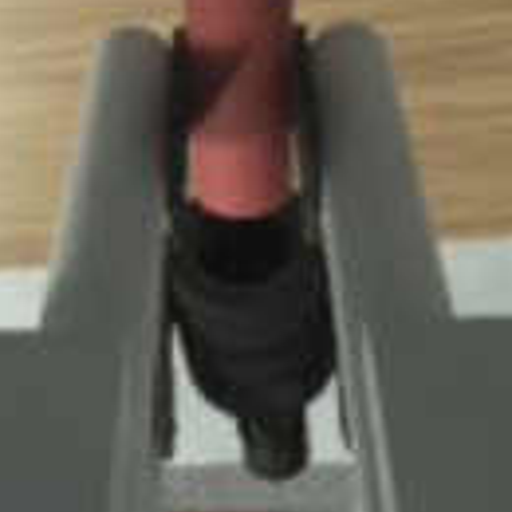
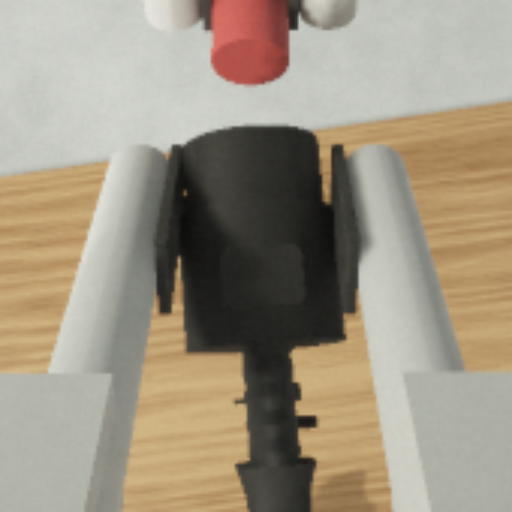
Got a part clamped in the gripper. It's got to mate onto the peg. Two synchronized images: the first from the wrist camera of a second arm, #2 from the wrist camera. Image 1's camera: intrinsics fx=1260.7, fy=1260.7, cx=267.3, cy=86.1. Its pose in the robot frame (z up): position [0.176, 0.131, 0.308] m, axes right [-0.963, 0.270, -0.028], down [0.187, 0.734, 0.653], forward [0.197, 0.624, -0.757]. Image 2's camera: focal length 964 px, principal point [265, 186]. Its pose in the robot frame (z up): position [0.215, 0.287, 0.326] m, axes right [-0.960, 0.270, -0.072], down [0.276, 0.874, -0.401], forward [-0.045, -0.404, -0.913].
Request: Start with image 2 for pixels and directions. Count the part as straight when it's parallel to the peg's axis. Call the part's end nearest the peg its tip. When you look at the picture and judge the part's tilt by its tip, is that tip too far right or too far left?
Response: The tip is too far left.
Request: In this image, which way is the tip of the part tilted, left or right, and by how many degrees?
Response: Left, 5 degrees
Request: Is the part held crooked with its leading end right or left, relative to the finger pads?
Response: left
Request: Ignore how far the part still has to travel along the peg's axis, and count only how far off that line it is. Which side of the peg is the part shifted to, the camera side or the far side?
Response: The far side, 3.1 mm.
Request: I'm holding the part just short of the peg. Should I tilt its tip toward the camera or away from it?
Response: Away from the camera.
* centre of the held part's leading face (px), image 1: [244, 240]
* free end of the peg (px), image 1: [243, 184]
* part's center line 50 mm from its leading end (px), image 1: [274, 422]
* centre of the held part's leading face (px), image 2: [250, 143]
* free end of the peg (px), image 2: [250, 62]
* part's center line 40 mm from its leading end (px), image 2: [275, 460]
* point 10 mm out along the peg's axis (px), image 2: [249, 125]
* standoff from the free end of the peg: 1.08 cm
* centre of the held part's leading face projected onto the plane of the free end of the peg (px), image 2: [250, 76]
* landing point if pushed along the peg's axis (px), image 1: [242, 165]
